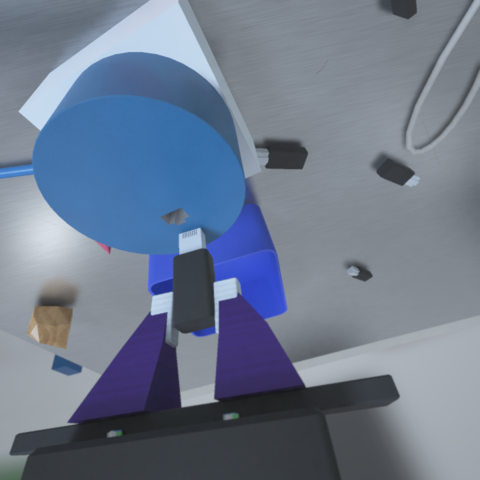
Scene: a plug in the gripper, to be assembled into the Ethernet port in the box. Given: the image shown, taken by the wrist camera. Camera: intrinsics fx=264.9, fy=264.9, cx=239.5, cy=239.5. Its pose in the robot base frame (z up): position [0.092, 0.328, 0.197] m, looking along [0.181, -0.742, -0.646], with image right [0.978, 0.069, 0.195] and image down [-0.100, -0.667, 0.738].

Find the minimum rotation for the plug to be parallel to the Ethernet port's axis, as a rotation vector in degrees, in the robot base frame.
[0, -3, 0]
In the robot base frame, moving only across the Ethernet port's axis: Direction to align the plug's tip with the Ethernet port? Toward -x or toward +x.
-x
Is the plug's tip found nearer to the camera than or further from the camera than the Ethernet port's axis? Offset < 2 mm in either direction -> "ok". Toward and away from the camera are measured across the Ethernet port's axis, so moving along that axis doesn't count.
Further
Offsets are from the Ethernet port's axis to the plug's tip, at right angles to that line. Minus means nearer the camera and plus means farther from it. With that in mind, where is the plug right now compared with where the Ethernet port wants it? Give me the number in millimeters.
+11 mm
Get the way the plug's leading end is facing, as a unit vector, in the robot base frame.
[0.04, 0.04, -1.00]
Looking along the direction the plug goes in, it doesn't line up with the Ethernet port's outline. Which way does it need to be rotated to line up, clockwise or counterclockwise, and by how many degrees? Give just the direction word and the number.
counterclockwise 10
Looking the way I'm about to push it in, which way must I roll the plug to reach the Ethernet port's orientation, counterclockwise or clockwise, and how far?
Counterclockwise, 10°.
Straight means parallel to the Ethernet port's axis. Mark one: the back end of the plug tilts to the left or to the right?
right
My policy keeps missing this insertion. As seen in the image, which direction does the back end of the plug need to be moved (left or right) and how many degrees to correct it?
Left, 2 degrees
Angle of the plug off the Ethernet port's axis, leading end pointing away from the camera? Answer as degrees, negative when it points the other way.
1
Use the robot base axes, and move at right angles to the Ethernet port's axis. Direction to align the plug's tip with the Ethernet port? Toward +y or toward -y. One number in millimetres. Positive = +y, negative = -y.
12
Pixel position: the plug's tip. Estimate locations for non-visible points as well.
(192, 234)
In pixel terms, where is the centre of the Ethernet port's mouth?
(174, 216)
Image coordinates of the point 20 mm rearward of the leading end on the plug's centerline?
(193, 266)
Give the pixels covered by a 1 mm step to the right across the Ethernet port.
2.1
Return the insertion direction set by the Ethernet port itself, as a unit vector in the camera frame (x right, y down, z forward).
[-0.11, -0.77, 0.62]
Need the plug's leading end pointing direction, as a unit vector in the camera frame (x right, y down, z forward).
[-0.16, -0.77, 0.62]
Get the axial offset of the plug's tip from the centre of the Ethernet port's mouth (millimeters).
2
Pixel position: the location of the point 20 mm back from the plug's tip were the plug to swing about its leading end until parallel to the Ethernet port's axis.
(192, 266)
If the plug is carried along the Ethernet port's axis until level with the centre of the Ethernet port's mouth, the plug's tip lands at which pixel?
(192, 232)
